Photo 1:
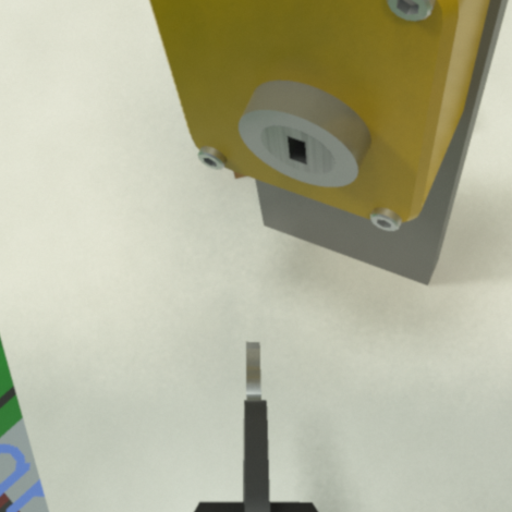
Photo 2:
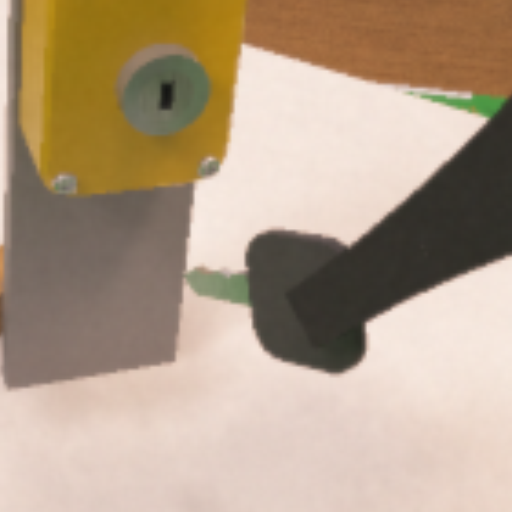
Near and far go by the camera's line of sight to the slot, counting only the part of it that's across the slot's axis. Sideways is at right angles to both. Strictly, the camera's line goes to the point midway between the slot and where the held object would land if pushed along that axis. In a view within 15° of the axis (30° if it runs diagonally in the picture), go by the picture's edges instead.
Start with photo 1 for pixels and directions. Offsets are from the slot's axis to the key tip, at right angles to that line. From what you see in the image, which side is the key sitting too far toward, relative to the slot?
The right
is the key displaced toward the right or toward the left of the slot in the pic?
toward the right
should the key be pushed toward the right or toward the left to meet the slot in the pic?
toward the left
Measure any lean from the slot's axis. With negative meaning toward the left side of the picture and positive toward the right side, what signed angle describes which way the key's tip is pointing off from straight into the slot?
-19°
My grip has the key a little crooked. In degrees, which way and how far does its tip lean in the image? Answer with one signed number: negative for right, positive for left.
19°
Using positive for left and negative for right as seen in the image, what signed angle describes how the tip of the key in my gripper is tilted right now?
19°
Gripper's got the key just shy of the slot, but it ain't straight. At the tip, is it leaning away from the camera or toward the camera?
Away
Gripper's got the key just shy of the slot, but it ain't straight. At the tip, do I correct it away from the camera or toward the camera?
Toward
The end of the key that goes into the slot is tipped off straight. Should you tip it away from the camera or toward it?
toward
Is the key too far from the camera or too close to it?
Too far from the camera, by 30.3 mm.
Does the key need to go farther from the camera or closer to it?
Closer to the camera, by 30.3 mm.
